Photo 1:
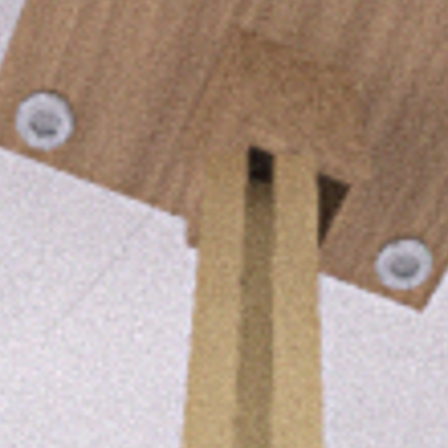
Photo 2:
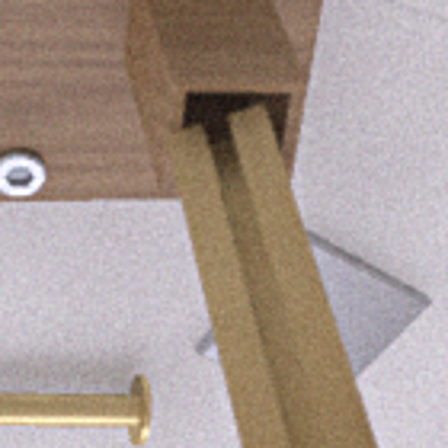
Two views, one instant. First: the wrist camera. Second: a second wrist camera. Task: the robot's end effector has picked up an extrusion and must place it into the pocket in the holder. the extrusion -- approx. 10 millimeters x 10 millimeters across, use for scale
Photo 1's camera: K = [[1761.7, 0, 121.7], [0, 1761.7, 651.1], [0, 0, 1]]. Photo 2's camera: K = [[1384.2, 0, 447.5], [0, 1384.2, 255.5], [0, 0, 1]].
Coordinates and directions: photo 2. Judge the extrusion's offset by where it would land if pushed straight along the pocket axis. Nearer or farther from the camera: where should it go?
nearer
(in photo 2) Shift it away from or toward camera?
Toward
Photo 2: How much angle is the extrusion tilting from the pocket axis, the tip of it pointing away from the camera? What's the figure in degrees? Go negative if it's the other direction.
-3
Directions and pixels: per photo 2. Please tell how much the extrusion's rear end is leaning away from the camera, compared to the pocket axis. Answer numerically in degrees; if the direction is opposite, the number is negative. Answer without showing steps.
3
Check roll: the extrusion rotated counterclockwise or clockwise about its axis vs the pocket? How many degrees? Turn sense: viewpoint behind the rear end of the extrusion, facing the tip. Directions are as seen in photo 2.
23 deg counterclockwise
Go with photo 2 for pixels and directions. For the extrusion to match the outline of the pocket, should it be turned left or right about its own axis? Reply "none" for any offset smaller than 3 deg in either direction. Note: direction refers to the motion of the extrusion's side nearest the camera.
Right
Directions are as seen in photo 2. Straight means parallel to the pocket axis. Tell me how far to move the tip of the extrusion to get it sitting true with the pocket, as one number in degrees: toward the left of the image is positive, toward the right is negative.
2°
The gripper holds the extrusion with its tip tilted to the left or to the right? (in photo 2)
The tip is tilted to the right.
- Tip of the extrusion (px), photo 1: (258, 204)
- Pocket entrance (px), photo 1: (277, 213)
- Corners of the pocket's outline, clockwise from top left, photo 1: (250, 144), (352, 185), (303, 278), (204, 239)
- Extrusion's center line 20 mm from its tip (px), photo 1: (256, 303)
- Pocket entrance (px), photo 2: (232, 136)
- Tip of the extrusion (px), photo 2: (228, 157)
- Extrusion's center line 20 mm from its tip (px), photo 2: (268, 294)
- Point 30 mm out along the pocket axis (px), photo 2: (304, 339)
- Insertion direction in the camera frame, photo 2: [-0.31, -0.63, 0.72]
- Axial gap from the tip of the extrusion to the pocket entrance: 1 mm
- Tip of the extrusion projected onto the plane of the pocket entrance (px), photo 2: (226, 154)
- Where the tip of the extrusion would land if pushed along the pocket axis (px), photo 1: (258, 201)
